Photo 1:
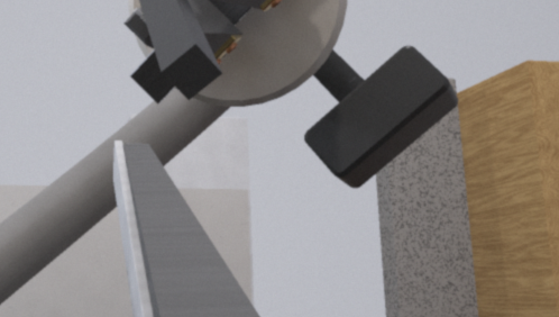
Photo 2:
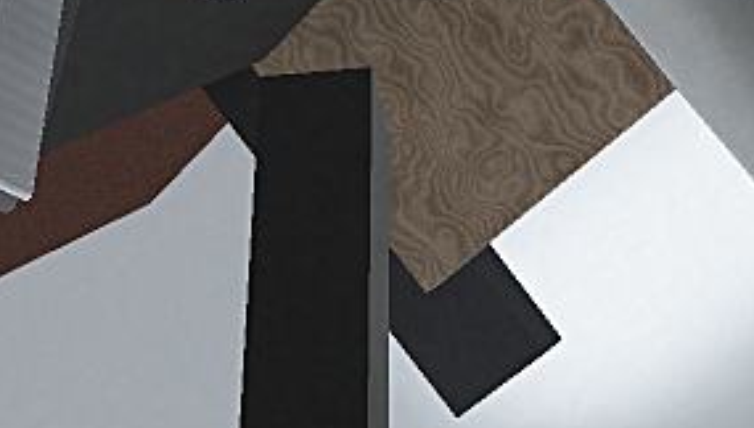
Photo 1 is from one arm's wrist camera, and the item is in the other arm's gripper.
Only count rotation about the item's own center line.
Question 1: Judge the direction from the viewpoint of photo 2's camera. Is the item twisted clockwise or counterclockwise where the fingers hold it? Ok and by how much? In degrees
8° counterclockwise
